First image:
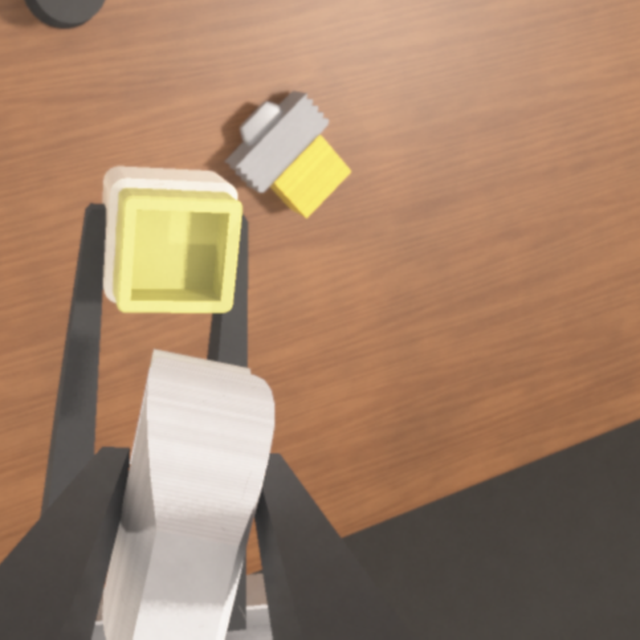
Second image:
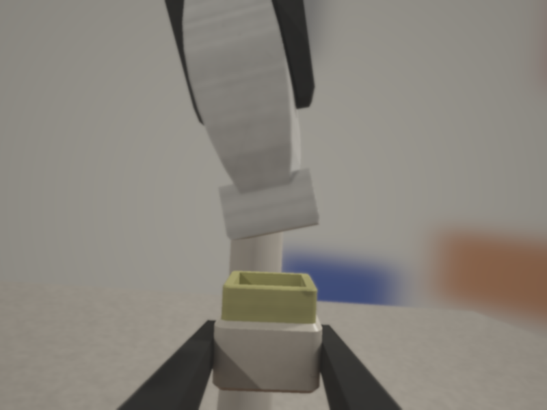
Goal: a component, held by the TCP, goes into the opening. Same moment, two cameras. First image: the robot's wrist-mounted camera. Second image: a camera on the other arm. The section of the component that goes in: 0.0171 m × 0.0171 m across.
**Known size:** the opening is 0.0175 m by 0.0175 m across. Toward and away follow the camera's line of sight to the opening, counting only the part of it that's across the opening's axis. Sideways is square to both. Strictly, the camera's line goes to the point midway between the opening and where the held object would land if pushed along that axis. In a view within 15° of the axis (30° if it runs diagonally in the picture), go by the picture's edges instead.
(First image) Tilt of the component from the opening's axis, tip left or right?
right
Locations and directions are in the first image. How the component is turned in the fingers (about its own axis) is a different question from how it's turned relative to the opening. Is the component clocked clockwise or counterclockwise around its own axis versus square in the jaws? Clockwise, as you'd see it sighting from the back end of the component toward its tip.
clockwise
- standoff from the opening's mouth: 14 mm
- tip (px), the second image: (279, 231)
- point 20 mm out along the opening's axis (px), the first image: (203, 292)
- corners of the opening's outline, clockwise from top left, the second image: (239, 272), (301, 274), (306, 287), (233, 284)
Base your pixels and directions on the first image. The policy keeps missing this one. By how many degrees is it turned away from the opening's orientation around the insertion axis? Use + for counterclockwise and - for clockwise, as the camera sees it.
-7°
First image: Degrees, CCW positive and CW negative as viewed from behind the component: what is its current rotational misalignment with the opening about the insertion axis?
-7°
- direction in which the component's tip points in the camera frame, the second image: [0.19, 0.98, -0.09]
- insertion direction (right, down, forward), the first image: [-0.23, -0.27, 0.94]
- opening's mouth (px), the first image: (180, 256)
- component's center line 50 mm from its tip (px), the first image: (183, 577)
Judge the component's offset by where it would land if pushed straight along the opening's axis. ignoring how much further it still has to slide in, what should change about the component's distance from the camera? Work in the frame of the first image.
make it closer
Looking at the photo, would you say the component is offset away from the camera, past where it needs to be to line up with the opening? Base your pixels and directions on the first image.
Yes
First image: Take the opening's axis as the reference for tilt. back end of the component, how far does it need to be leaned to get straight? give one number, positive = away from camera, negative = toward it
+11°
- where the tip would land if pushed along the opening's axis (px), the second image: (276, 299)
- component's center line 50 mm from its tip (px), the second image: (234, 2)
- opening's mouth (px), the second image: (270, 278)
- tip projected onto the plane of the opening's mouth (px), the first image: (177, 369)
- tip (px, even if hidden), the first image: (192, 402)
